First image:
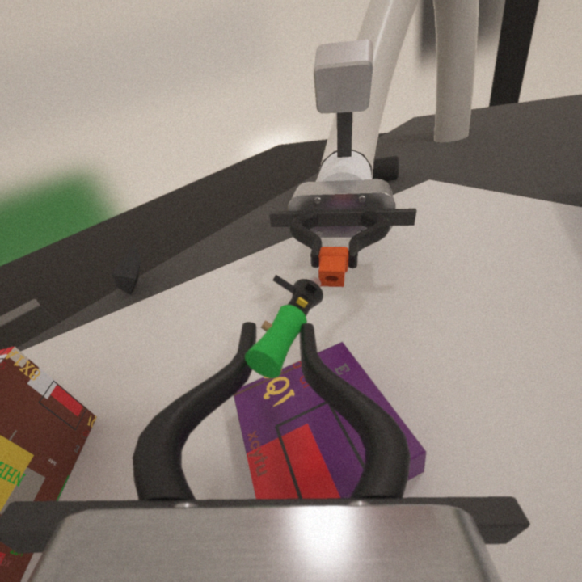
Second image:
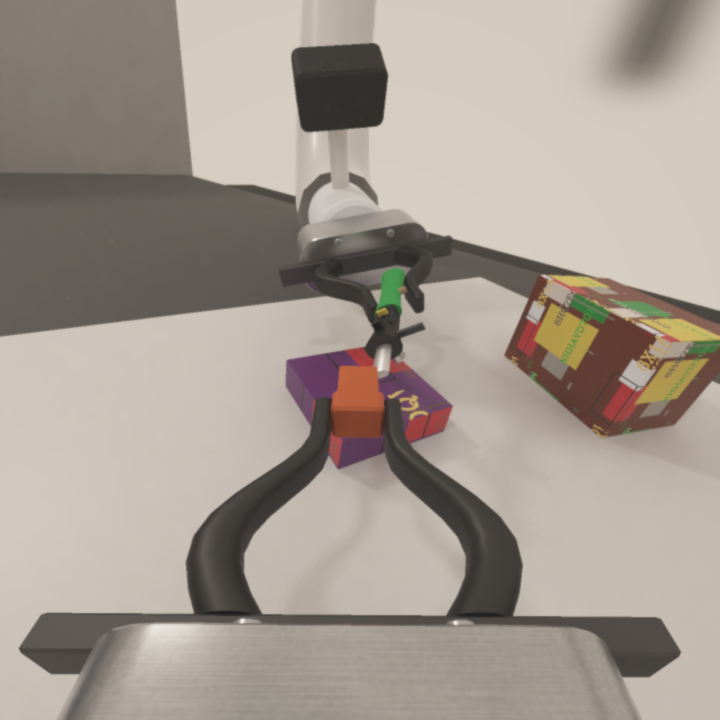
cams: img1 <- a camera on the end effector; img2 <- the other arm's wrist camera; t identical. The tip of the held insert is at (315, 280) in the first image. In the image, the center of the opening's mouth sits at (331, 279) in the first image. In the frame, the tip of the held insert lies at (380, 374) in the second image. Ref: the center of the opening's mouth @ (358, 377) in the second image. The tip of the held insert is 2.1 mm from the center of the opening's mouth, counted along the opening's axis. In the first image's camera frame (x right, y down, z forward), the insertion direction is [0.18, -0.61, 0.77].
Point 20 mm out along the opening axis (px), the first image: (328, 301)
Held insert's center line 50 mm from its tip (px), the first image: (285, 327)
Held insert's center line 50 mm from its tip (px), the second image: (389, 302)
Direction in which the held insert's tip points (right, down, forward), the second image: [-0.13, 0.70, -0.70]
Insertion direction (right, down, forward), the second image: [0.00, 0.56, -0.83]
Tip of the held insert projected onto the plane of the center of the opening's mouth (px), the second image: (380, 377)
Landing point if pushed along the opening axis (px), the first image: (315, 278)
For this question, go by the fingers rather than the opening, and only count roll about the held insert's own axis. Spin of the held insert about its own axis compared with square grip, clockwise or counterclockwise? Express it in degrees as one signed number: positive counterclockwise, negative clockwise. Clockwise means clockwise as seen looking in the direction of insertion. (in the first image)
-25
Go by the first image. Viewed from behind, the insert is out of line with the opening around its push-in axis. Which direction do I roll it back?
Counterclockwise
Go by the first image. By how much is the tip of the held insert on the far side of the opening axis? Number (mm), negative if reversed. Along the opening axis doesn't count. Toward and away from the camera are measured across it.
1.3
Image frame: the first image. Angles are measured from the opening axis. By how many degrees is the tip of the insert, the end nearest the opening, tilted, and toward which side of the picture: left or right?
9° to the right
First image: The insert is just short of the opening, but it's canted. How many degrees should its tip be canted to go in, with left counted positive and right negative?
+9°
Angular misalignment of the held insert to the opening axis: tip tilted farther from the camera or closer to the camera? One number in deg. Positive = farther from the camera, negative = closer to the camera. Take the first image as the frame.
10
